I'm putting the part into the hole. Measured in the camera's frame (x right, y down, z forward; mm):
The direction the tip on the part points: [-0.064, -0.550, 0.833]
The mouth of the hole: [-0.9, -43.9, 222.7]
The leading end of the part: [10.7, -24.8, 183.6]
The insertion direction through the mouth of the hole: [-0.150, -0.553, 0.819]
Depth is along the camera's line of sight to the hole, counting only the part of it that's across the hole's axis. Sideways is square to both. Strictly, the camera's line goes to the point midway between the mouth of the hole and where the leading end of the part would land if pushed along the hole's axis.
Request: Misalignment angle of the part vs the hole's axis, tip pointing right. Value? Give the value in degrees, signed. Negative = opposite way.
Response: 4
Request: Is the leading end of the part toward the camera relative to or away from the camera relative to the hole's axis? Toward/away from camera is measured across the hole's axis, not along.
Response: toward
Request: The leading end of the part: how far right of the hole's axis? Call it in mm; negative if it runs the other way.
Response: 6.9
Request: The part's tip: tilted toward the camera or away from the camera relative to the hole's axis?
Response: away
